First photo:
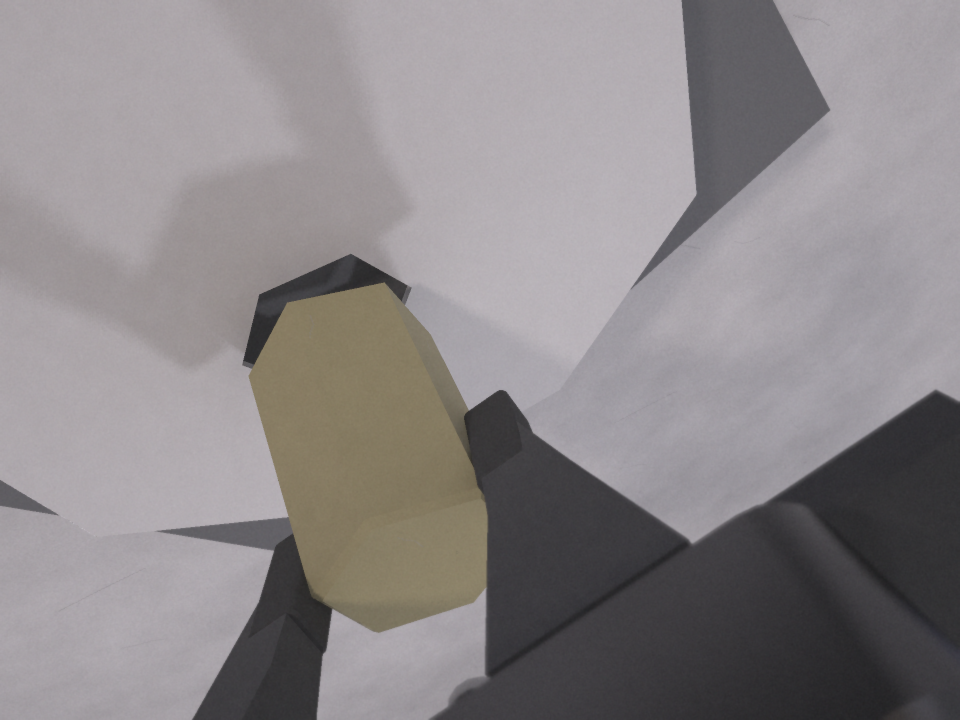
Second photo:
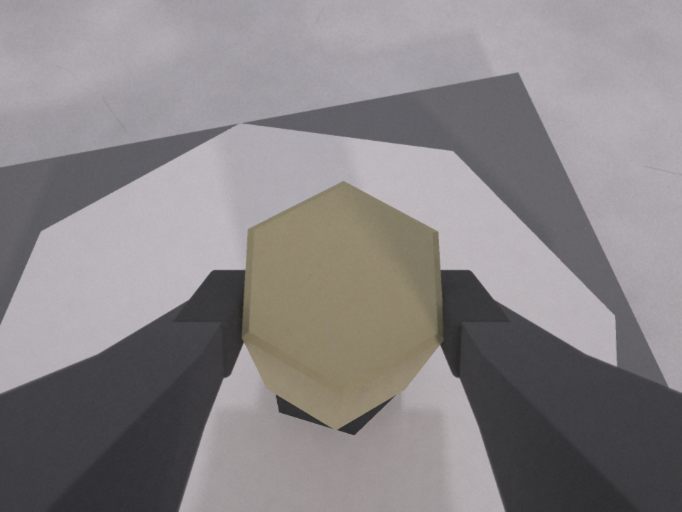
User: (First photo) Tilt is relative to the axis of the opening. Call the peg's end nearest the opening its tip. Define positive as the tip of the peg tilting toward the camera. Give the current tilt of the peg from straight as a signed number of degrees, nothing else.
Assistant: -6.4
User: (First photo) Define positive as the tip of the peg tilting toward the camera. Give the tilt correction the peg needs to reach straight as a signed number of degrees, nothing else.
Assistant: 6.4
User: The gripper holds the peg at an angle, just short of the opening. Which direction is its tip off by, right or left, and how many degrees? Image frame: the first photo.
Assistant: Right, 3.5 degrees
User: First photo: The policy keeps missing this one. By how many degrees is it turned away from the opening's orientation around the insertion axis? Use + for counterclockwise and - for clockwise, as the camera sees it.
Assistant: -13.2°
